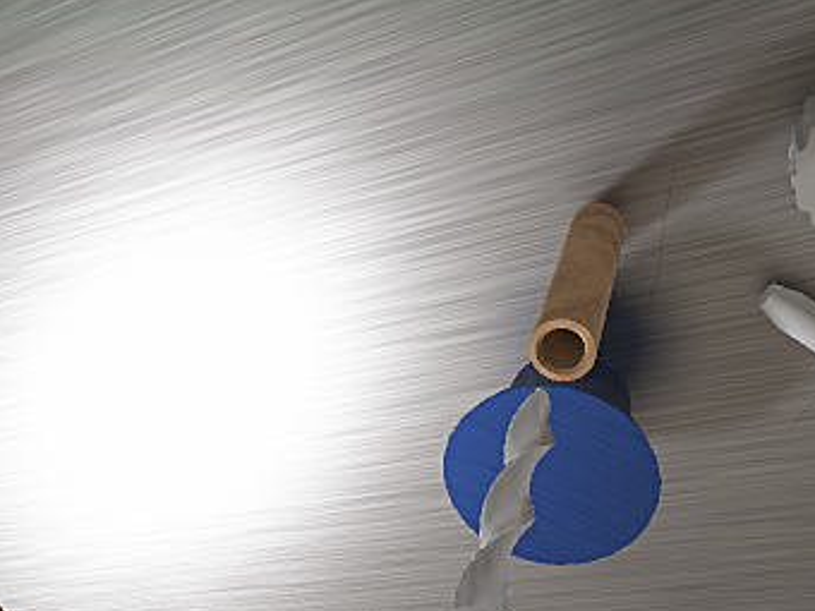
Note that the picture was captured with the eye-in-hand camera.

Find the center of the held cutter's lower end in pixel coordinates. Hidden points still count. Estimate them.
[539, 408]
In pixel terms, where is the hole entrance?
[562, 350]
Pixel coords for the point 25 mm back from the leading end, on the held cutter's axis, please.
[516, 488]
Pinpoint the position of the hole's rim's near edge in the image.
[568, 330]
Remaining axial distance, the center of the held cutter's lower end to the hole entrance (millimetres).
20.6 mm
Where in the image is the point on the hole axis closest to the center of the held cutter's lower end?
[546, 405]
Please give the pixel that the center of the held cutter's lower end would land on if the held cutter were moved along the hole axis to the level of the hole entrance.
[555, 353]
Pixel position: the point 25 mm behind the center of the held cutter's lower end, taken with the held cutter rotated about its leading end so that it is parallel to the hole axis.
[515, 488]
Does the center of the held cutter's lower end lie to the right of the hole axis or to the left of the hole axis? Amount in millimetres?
1.0 mm left
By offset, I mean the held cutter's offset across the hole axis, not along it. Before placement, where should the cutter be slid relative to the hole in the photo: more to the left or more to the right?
It should be slid more to the right.
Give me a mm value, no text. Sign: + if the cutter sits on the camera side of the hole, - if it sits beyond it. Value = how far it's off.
-1.0
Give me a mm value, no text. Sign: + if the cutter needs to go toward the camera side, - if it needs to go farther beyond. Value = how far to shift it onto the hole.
1.0
